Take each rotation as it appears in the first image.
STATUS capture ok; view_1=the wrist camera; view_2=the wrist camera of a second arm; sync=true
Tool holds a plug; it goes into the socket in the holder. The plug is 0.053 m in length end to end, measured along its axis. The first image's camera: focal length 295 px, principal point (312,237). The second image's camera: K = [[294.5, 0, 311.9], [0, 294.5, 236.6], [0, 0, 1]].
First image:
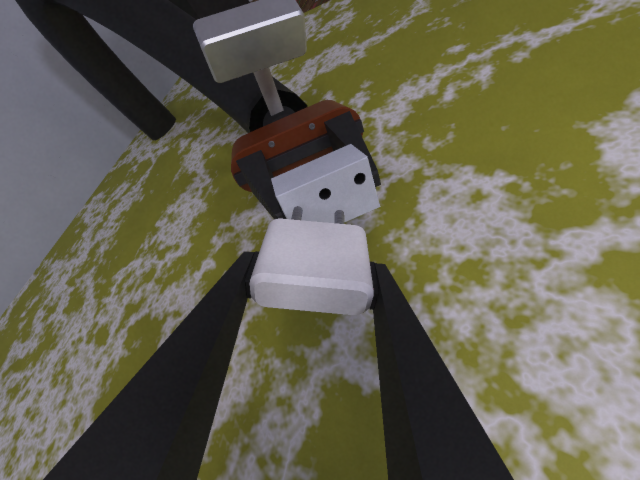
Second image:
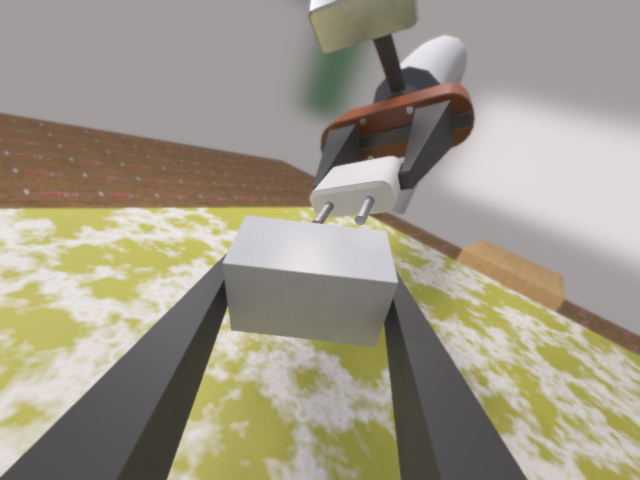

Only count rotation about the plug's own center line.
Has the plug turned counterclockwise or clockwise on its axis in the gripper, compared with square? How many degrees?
0°

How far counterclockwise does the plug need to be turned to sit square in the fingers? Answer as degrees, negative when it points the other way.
0
